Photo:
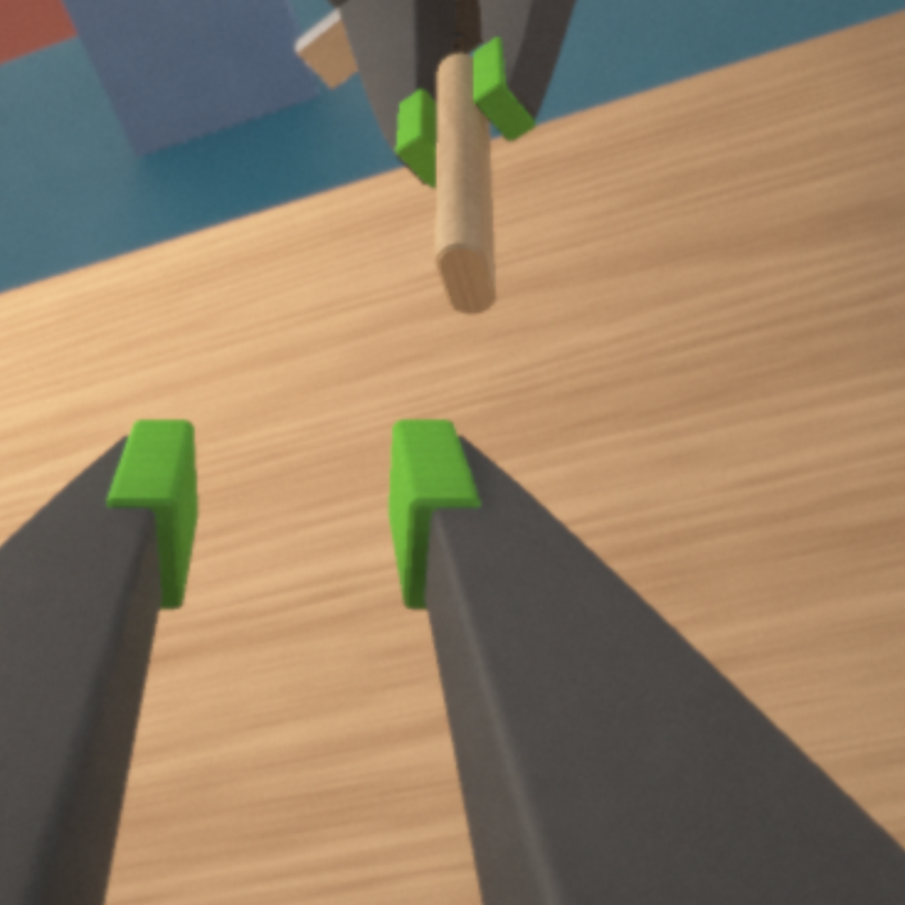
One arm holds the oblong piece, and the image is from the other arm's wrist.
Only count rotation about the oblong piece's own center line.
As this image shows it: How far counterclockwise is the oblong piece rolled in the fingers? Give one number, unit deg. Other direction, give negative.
-23

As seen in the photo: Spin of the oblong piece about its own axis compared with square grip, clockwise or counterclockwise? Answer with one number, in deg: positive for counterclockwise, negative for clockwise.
-23
